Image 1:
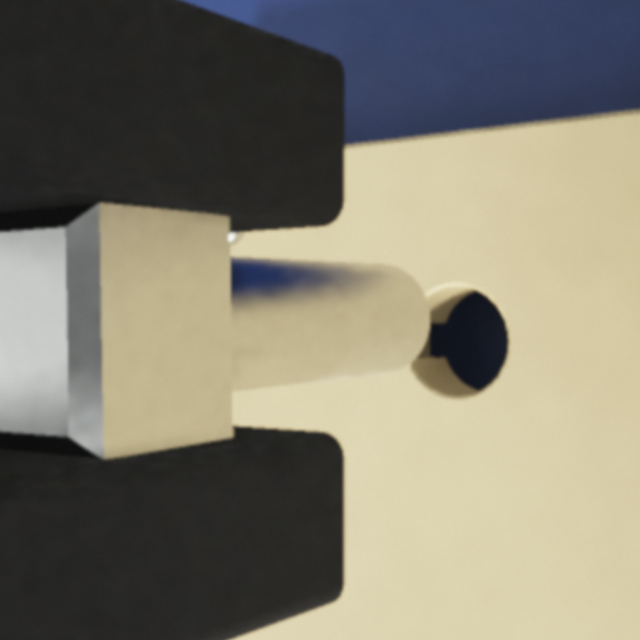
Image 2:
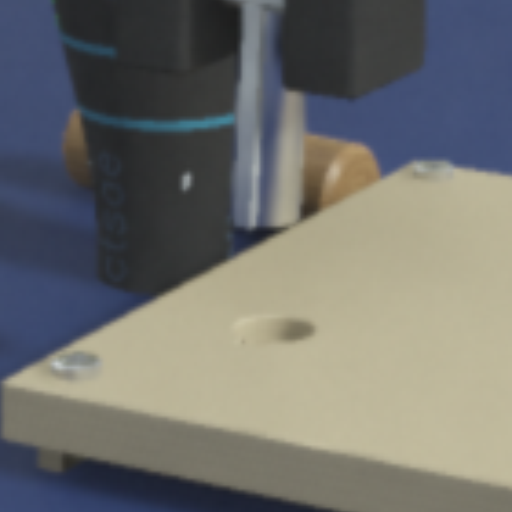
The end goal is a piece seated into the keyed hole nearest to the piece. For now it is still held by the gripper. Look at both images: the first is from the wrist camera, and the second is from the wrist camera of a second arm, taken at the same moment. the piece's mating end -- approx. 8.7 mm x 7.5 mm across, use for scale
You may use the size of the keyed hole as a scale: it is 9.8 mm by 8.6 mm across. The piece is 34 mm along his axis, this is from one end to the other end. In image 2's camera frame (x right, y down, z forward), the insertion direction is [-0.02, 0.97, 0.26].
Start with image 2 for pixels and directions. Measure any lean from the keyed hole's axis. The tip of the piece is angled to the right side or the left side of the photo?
It is angled to the left side.
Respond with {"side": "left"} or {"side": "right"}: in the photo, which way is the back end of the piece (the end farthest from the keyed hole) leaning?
{"side": "right"}
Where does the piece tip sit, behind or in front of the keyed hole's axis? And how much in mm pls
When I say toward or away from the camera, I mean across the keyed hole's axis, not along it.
Behind, 1 mm
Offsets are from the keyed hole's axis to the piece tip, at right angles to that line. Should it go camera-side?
Yes.
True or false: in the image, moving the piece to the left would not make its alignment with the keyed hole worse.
False
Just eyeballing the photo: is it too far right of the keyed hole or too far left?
It's too far left.
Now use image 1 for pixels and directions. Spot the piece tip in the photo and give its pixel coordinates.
[379, 318]
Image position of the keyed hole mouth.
[455, 341]
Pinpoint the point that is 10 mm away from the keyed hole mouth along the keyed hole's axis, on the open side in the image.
[390, 342]
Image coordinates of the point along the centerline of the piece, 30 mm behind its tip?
[65, 329]
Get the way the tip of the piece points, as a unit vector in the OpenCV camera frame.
[0.60, -0.02, 0.80]
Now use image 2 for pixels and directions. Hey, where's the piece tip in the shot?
[264, 216]
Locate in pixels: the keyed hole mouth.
[274, 328]
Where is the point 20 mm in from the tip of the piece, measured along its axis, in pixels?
[273, 32]
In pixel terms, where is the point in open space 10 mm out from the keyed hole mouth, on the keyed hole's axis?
[276, 239]
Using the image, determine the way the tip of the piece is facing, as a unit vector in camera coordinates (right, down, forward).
[-0.06, 0.97, 0.25]
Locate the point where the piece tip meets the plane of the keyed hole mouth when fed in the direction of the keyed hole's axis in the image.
[263, 325]
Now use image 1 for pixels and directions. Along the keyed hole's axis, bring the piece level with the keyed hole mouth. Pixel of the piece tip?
[459, 319]
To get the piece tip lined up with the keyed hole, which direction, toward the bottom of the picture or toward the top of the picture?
Down
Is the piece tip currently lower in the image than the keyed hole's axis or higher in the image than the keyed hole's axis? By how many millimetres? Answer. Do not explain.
Higher, 2 mm
